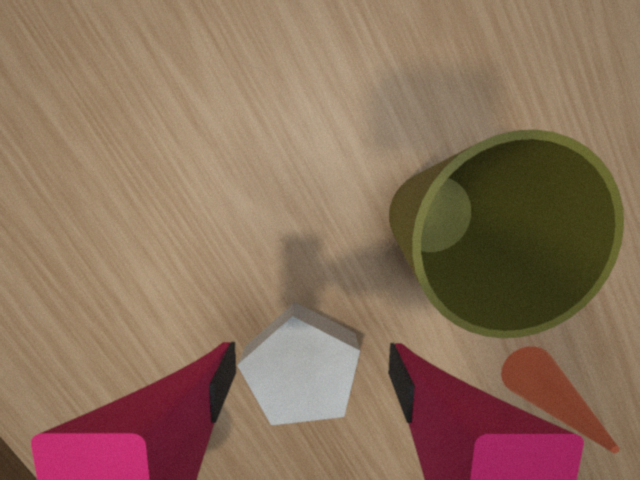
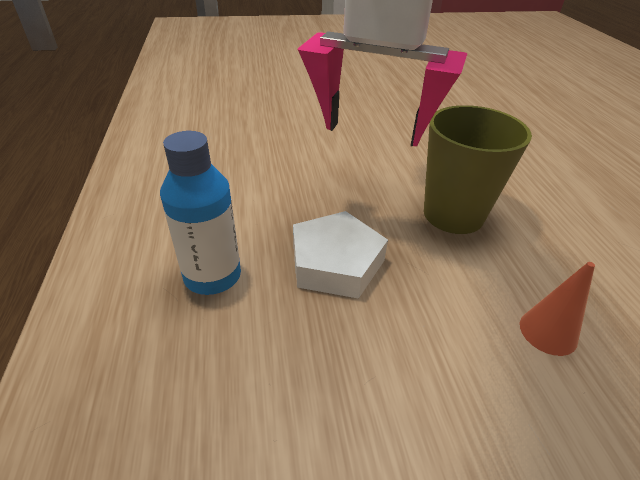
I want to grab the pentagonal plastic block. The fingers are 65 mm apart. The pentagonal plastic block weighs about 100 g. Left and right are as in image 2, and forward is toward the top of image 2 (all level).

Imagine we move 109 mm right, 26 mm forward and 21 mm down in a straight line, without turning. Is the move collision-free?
No.
